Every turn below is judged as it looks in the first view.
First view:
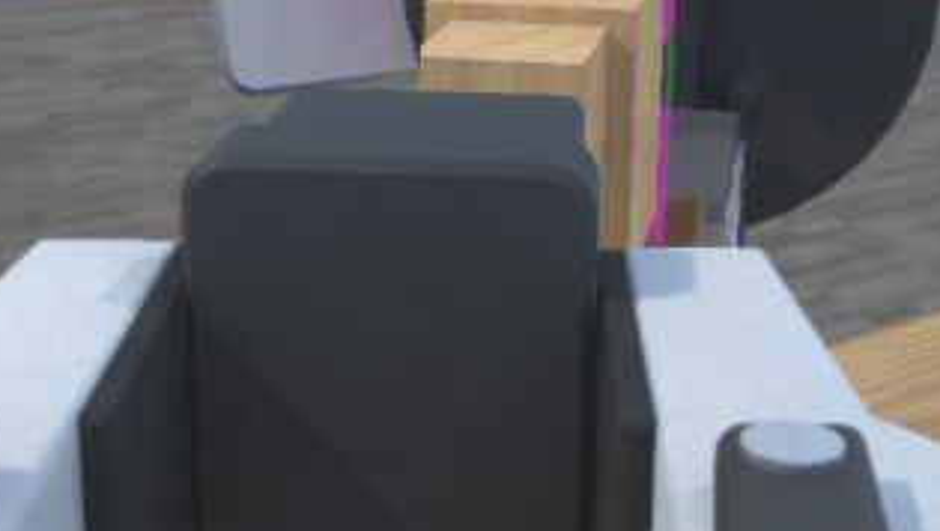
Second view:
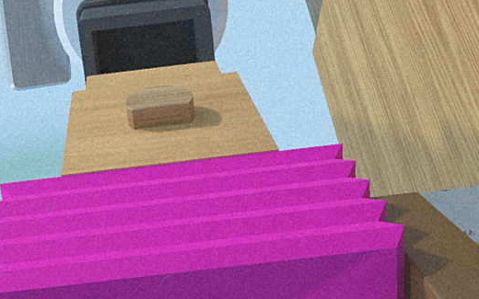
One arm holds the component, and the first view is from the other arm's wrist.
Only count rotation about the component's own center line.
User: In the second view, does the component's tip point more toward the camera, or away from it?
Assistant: Away
